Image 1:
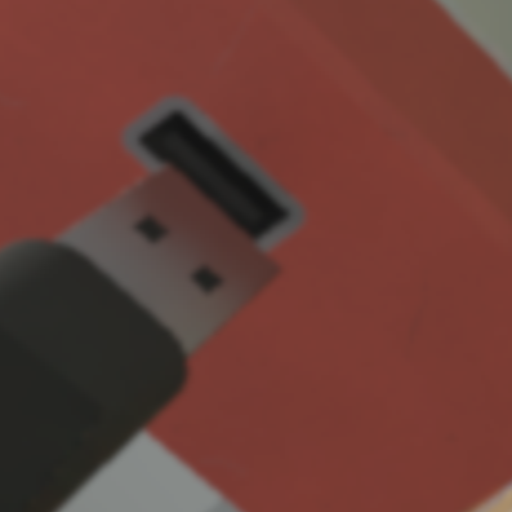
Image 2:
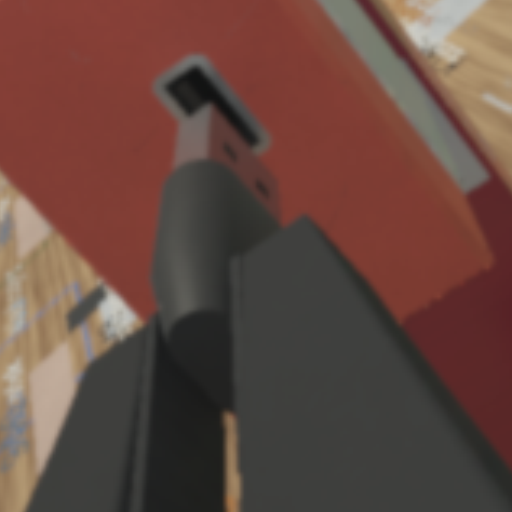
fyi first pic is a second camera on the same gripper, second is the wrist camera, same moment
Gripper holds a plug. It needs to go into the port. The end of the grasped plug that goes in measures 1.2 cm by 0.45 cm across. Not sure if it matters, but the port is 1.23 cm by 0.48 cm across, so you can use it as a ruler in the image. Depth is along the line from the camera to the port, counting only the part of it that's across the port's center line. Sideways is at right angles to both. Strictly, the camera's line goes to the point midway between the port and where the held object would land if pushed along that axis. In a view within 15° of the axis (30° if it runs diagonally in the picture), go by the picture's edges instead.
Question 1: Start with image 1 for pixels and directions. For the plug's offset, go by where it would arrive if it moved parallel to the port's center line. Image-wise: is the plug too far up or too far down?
Too far down
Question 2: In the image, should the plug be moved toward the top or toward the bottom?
Top
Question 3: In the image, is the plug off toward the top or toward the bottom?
Bottom
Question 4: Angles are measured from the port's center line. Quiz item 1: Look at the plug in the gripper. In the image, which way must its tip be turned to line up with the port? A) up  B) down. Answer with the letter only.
A
